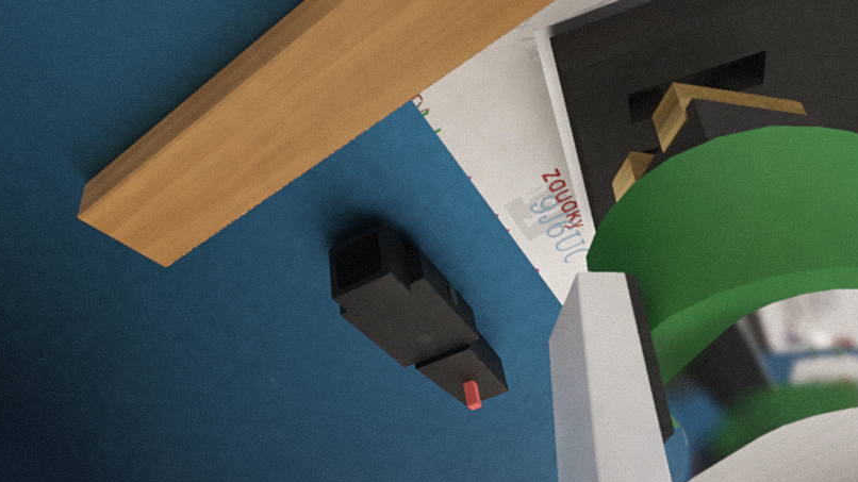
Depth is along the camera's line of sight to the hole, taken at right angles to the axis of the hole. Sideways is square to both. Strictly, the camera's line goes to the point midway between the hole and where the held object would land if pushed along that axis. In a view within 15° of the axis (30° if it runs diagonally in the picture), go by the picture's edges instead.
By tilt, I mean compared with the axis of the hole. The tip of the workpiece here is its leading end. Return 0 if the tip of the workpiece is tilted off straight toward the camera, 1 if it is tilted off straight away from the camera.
1
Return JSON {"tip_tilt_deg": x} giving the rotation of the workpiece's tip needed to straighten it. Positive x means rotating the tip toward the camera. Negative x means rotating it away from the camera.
{"tip_tilt_deg": 2}
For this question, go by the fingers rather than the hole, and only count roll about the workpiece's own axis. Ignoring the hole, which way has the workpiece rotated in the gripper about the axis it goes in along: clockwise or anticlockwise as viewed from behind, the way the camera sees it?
clockwise
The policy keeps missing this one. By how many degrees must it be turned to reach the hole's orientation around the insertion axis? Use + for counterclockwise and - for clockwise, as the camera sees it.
32°
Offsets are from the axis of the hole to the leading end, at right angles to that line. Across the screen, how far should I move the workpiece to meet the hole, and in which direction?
1 mm to the right
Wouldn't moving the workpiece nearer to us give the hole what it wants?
No
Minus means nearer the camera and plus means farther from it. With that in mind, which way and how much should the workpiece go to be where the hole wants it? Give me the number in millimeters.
+6 mm
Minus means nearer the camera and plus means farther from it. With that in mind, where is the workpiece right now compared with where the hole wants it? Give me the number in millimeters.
-6 mm
